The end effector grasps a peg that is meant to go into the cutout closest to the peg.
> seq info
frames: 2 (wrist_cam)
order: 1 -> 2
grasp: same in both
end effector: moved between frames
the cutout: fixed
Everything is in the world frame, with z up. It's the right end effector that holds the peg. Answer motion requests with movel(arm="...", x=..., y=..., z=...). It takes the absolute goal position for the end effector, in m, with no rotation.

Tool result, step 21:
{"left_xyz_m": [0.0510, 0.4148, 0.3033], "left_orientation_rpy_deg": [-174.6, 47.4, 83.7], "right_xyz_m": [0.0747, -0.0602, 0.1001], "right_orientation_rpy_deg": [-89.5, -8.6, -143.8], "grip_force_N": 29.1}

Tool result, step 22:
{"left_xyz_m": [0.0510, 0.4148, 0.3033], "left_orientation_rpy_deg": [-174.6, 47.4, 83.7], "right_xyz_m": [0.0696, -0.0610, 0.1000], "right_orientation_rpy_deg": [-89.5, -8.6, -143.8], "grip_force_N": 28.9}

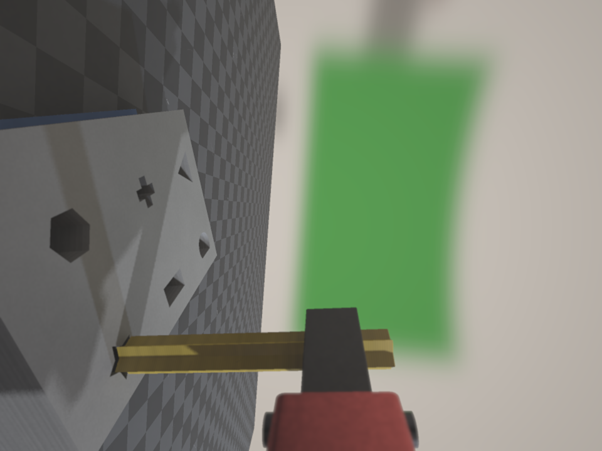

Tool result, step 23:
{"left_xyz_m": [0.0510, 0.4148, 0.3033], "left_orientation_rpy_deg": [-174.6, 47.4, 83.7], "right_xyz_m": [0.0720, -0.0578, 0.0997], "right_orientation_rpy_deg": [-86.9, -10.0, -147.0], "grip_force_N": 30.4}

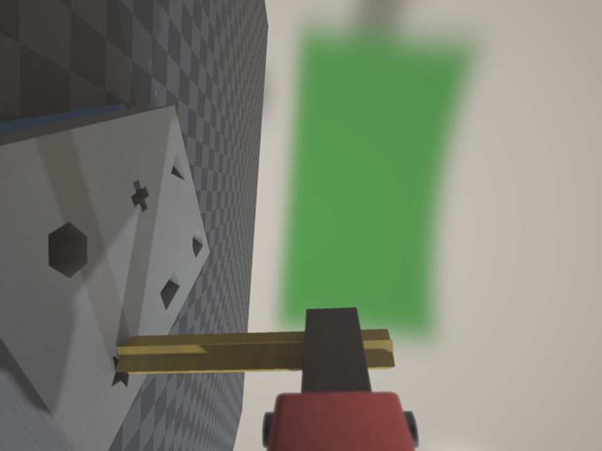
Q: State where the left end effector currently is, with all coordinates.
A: [0.0510, 0.4148, 0.3033]

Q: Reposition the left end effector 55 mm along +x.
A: movel(arm="left", x=0.1060, y=0.4148, z=0.3033)
